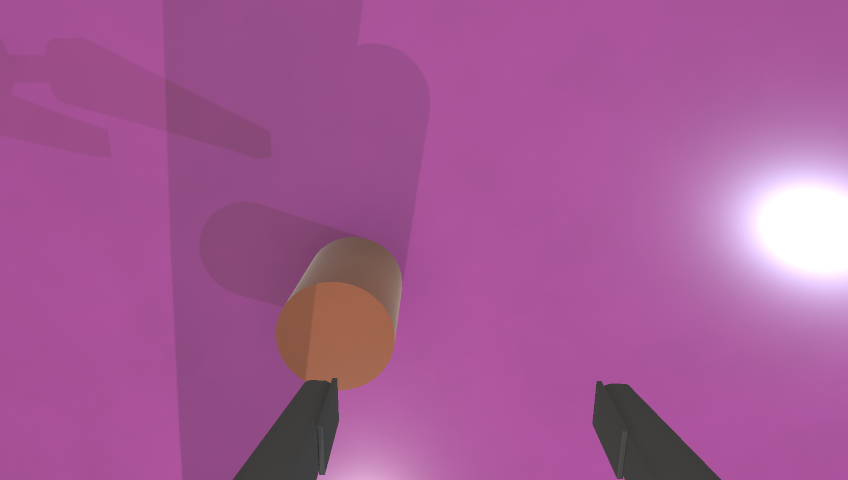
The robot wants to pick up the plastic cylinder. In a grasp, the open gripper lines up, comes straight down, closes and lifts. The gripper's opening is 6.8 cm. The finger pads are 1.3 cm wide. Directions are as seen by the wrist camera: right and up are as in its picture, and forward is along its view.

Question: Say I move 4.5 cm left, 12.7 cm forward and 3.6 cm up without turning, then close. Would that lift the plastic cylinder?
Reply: No

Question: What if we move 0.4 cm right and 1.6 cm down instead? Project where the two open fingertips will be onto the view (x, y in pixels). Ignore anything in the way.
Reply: (351, 460) and (607, 463)

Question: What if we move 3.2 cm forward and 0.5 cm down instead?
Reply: (353, 388) and (564, 391)

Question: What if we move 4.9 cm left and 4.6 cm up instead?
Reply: (154, 228) and (408, 230)

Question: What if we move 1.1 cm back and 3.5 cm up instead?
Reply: (331, 270) and (607, 272)
